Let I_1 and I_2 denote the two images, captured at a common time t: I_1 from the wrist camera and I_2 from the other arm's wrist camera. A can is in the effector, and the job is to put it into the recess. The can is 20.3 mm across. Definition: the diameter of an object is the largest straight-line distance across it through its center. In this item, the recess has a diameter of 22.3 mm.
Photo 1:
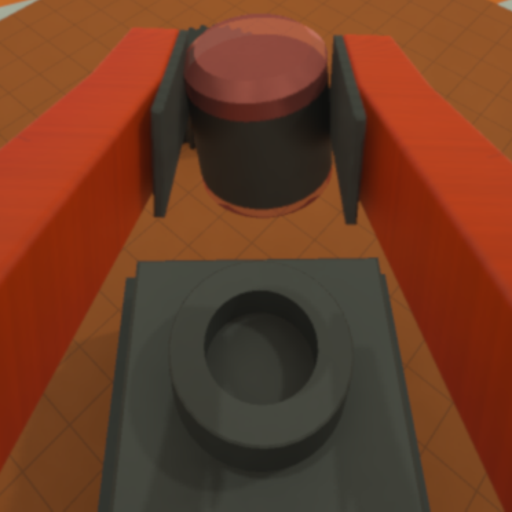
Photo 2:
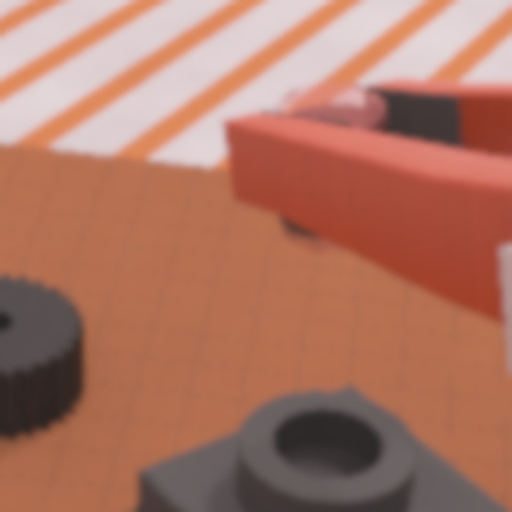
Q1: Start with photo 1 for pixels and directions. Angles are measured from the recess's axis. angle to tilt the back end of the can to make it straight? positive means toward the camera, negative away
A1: +7.2°
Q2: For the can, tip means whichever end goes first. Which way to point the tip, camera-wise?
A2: Away from the camera.
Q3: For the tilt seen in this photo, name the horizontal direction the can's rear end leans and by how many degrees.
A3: Left, 6.8°
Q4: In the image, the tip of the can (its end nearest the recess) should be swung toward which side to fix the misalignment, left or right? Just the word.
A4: left
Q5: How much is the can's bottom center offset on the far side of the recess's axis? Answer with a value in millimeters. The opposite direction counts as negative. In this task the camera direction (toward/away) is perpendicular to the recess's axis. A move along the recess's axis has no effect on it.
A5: 4.5
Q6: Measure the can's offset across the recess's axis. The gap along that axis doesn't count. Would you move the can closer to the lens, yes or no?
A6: Yes
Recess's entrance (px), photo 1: (261, 344)
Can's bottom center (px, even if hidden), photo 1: (268, 176)
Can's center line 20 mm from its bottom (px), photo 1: (256, 74)
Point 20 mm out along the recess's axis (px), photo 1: (263, 290)
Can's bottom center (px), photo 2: (336, 230)
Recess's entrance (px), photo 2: (328, 442)
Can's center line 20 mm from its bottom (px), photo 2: (328, 128)
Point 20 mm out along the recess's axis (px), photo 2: (338, 360)
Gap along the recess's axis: 46.2 mm
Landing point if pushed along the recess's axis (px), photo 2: (314, 430)
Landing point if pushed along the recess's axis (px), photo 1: (260, 321)
